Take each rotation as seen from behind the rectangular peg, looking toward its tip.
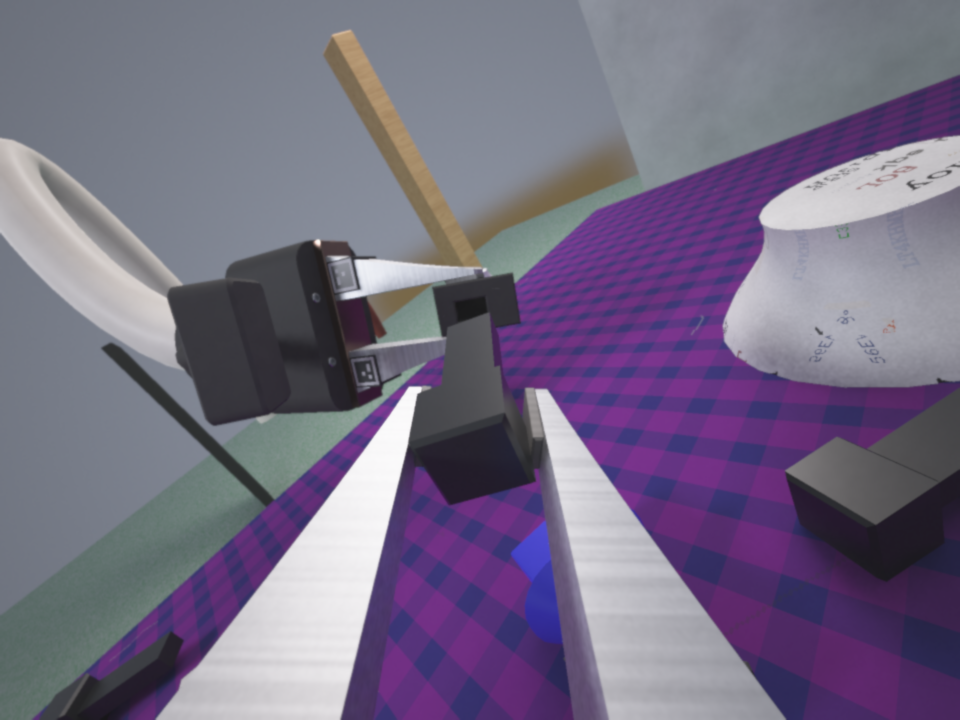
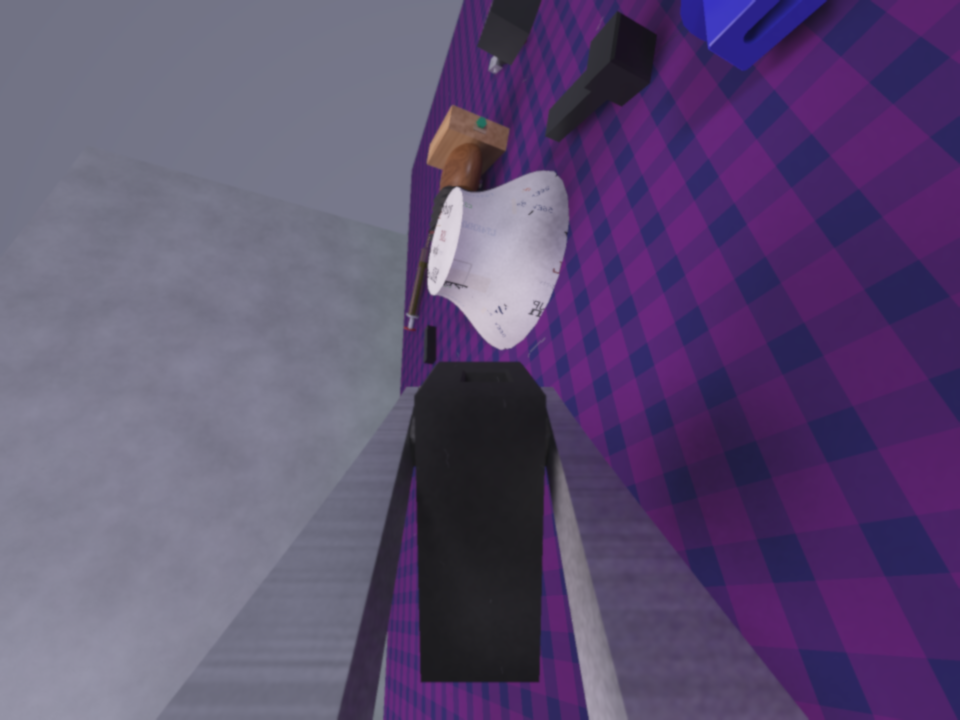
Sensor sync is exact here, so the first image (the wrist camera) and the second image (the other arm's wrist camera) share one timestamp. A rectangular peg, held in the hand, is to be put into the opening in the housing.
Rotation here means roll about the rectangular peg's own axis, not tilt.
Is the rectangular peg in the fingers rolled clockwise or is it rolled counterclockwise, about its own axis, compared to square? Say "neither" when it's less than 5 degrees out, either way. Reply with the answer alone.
counterclockwise
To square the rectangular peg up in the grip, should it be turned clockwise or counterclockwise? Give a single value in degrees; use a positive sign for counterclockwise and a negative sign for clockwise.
-22
